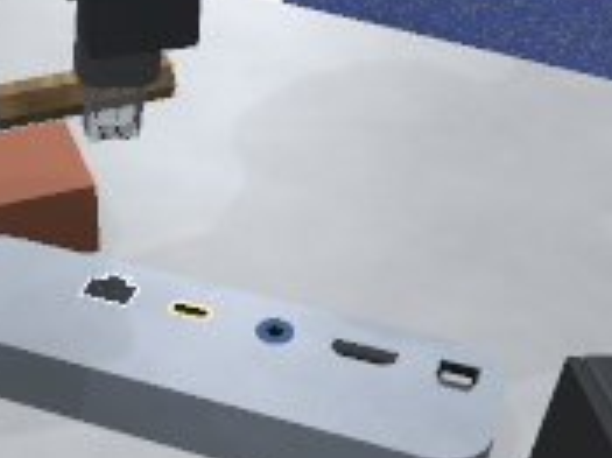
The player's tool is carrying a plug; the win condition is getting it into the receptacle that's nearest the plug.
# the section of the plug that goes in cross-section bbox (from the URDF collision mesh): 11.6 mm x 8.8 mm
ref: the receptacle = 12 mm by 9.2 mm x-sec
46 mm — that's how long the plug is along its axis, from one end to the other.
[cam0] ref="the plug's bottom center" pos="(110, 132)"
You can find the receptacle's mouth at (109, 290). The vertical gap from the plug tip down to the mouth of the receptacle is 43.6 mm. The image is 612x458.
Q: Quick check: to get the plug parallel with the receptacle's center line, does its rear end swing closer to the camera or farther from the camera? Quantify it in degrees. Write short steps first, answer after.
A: Bottom at (110, 132)
10 mm back along its center line: (114, 92)
If it were straight, that would be at (108, 92)
The difference has a component of 0.3 px closer to the camera
At about 2.46 px/mm, that's 0.3 / 2.46 = 0.1 mm
Its rear end leans asin(0.1 / 10) = 1° that way, so its bottom points farther from the camera
Final answer: farther, 1 degree
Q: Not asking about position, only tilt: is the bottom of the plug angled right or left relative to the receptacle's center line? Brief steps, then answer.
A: Bottom at (110, 132)
10 mm back along its center line: (114, 92)
If it were straight, that would be at (108, 92)
The difference has a component of 5.4 px right
At about 4.65 px/mm, that's 5.4 / 4.65 = 1.2 mm
Its rear end leans asin(1.2 / 10) = 7° that way, so its bottom points left
Final answer: left
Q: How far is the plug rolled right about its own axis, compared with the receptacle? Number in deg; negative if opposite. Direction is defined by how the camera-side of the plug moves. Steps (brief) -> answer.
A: Across its bottom, its midline runs from (84, 133) to (136, 130)
Matched to the receptacle, that would run from (86, 124) to (134, 139)
So it's rolled about 35° right
Final answer: 35
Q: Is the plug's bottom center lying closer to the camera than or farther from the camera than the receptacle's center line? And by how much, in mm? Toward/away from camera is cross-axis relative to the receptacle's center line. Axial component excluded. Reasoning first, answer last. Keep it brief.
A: Bottom at (110, 132), receptacle at (109, 290)
Gap along the axis ≈ 43.6 mm
Pushed straight in, it lands at (118, 282)
Its miss has a component of 8.0 px farther from the camera
Scale that way ≈ 2.65 px/mm
Offset = 8.0 / 2.65 = 3.0 mm
Final answer: farther, 3.0 mm
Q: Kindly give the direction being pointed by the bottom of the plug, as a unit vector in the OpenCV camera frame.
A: [-0.06, 0.72, 0.69]
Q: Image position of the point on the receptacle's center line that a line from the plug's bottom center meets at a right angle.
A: (101, 140)
